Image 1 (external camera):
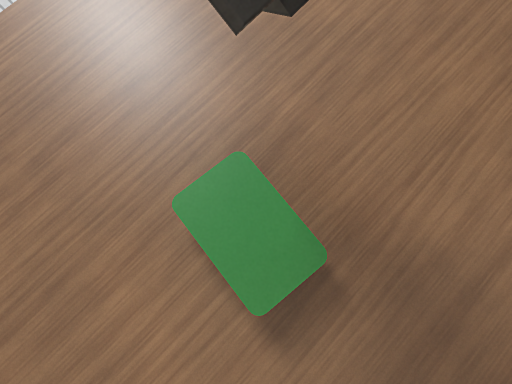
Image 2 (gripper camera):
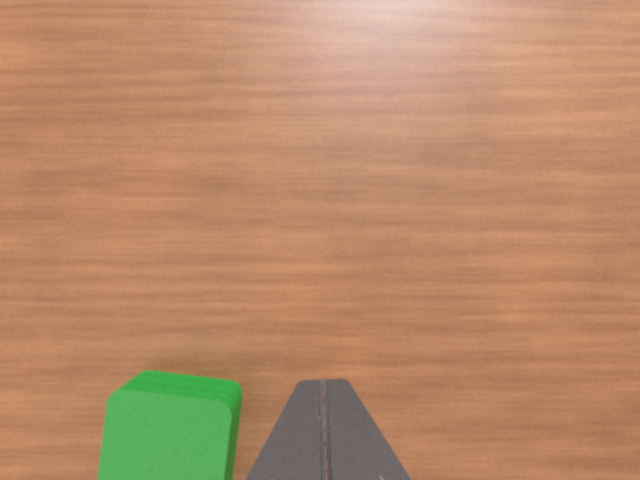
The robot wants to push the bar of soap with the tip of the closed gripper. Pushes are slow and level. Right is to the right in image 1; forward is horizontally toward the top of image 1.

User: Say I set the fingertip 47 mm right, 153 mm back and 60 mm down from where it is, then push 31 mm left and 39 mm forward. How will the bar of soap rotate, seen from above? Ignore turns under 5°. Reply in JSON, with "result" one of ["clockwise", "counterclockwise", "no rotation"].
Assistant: {"result": "no rotation"}
